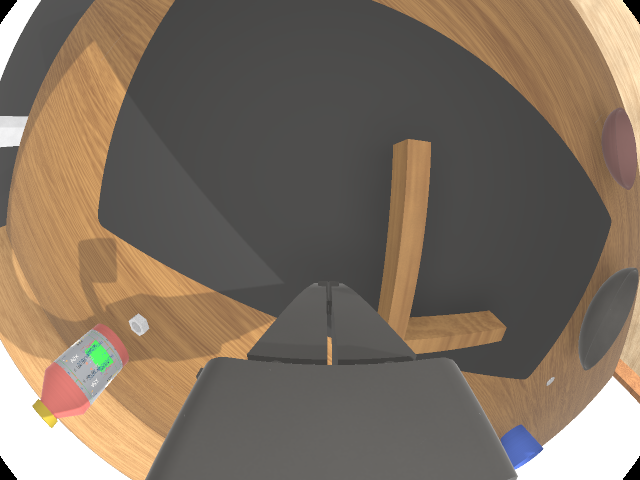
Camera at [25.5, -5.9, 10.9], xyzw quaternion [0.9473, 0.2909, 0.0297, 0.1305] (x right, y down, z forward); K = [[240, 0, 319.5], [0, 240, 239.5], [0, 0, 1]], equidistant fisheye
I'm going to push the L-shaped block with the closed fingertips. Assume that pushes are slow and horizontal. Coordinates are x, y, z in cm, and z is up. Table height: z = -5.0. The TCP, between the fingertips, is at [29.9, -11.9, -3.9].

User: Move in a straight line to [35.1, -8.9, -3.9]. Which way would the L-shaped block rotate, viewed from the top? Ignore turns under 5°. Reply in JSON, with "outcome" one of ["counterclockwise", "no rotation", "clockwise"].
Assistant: {"outcome": "no rotation"}

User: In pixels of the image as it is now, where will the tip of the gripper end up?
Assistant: [410, 292]

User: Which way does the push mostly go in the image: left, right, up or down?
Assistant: right

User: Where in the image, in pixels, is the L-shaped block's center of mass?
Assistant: [426, 291]

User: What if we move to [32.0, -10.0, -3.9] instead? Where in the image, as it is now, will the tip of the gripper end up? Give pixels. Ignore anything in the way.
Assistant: [368, 282]

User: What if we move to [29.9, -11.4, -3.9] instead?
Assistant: [332, 283]

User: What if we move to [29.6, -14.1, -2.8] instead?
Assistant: [306, 316]
